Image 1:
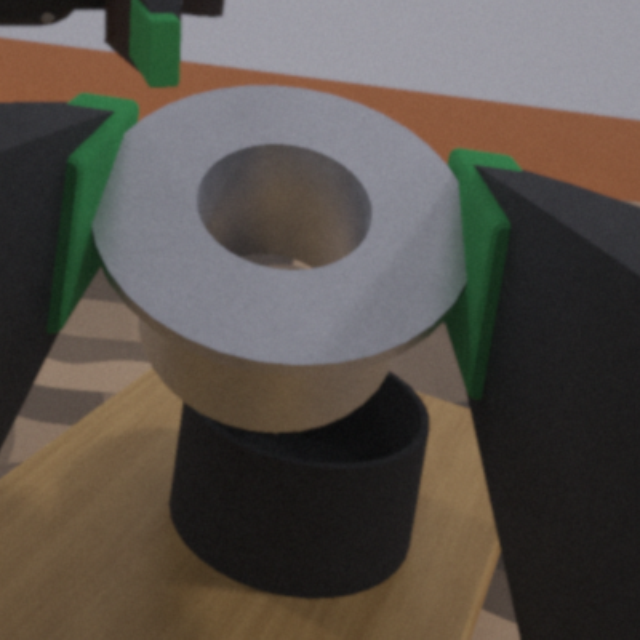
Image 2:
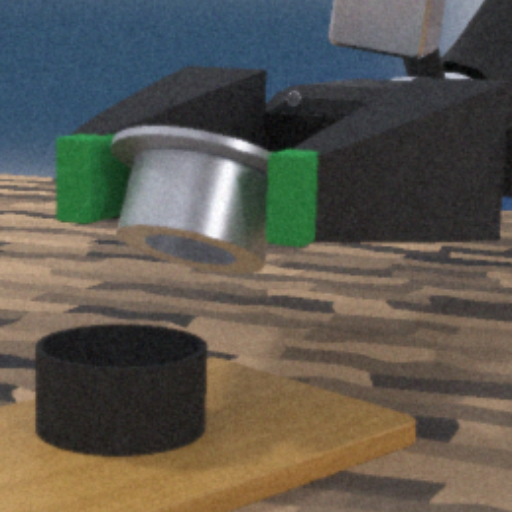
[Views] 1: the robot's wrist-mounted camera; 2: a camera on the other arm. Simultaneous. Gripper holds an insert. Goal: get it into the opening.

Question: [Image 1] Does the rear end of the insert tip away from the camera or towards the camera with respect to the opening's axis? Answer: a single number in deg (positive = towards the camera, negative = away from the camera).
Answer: 27
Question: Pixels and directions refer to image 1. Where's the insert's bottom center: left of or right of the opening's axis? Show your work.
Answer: Bottom at (268, 315), opening at (307, 396)
Gap along the axis ≈ 20.3 mm
Pushed straight in, it lands at (248, 450)
Its miss has a component of 49.9 px left
Scale that way ≈ 6.58 px/mm
Offset = 49.9 / 6.58 = 7.6 mm
=> Left
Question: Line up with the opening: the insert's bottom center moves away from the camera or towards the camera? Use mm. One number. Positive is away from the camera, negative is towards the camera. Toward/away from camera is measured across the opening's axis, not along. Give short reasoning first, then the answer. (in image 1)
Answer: Image 1: bottom at (268, 315), opening at (307, 396)
Image 2: bottom at (190, 250), opening at (121, 344)
Let g be the gap along the axis, d the offset away from image 1's camera, and s the offset to the right in image 1
s ≈ -7.6 mm
In image 1 it looks 9.6 mm out along the axis: 0.89 g + 0.46 d + 0.01 s = 9.6
In image 2 it looks 22.7 mm out along the axis: 0.97 g - 0.22 d + 0.14 s = 22.7
Solving: g = 20.3 mm, d = -18.3 mm
=> 18.3
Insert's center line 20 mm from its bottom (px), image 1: (283, 212)
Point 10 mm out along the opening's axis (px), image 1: (316, 337)
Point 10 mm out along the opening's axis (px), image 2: (122, 302)
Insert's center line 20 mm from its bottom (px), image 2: (208, 172)
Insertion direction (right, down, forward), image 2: [-0.03, 0.98, 0.18]
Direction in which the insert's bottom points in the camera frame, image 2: [-0.21, 0.95, -0.25]
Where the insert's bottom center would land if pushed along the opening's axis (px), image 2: (188, 332)
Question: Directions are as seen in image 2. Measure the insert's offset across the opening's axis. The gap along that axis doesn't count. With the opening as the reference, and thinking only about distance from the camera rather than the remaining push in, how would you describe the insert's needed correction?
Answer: Closer to the camera
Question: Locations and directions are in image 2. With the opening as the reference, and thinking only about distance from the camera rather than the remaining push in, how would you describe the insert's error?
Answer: Further from the camera than the target
